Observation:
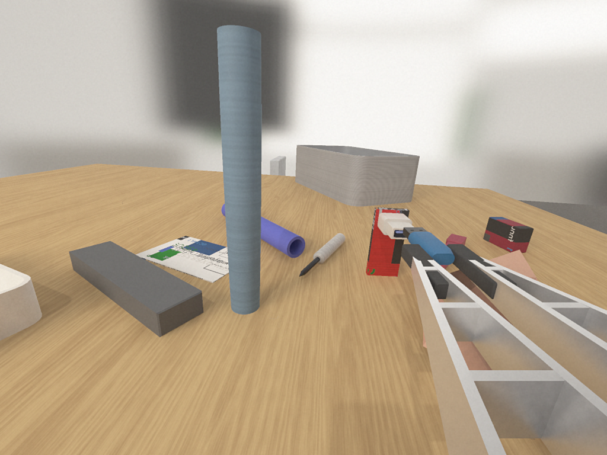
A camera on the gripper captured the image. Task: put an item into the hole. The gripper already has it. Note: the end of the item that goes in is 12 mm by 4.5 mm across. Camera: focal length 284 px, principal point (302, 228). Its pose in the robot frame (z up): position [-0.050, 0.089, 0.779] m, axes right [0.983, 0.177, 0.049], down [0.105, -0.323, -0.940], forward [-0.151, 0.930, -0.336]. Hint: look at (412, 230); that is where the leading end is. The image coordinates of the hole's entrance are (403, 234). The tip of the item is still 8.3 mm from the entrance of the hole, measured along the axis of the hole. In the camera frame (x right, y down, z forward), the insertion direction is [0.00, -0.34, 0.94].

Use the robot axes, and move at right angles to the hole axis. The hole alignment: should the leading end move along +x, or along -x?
-x
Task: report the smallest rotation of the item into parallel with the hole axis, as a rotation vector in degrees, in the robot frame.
[0, 0, 0]
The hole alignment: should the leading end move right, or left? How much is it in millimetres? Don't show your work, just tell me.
left, 2 mm
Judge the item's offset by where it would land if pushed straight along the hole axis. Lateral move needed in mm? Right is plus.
-2 mm
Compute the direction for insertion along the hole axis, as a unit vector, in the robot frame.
[-0.18, 0.98, 0.00]
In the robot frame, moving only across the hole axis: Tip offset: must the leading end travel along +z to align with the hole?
no
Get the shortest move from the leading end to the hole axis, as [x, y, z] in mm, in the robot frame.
[-1.9, -0.3, -5.5]
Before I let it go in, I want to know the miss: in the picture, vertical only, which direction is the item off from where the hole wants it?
Up
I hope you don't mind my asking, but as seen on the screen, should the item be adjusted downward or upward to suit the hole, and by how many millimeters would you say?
Downward, 5 mm
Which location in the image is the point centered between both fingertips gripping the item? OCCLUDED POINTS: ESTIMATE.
(431, 250)
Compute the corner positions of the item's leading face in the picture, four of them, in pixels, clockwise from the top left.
(403, 227), (422, 227), (421, 234), (402, 234)
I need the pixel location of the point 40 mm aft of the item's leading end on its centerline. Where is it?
(442, 258)
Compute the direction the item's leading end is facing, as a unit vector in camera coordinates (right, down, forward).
[0.00, -0.34, 0.94]
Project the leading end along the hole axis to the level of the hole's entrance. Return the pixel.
(407, 226)
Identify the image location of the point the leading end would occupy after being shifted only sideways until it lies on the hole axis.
(408, 238)
